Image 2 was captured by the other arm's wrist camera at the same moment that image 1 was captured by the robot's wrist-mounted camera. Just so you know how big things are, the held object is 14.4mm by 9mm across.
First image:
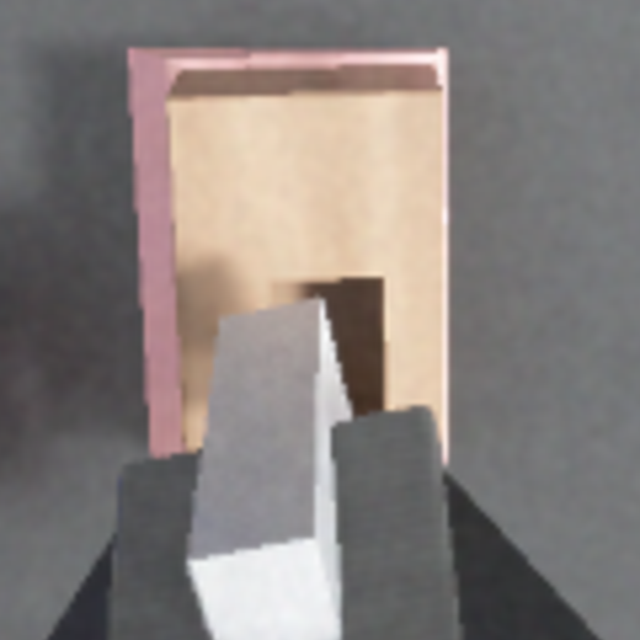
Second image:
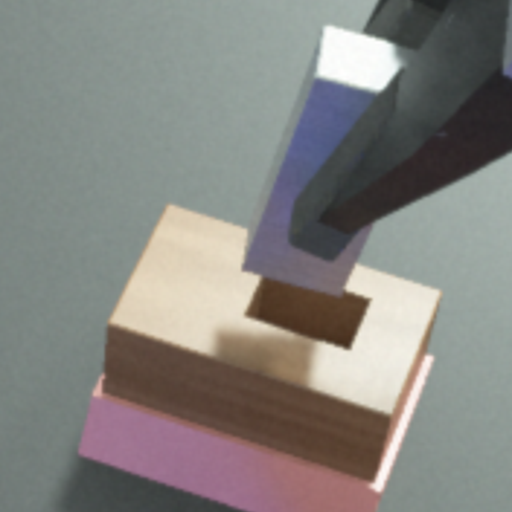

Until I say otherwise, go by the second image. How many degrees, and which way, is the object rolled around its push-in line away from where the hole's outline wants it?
12° counterclockwise.
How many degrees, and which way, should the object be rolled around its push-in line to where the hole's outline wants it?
12° clockwise.
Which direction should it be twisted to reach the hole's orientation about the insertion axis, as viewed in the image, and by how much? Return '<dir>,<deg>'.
clockwise,12
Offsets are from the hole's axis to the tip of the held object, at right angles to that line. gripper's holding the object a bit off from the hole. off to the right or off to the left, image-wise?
to the left
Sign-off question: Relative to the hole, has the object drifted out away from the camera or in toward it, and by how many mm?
In toward the camera, 2.8 mm
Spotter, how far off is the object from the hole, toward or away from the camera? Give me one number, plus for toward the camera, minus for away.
+2.8 mm
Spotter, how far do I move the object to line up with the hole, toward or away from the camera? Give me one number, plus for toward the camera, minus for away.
-2.8 mm
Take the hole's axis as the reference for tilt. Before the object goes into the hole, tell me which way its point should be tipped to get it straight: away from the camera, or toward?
Toward
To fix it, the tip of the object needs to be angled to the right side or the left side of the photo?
It needs to be angled to the right side.
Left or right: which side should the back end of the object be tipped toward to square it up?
Left
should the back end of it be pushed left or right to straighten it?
left
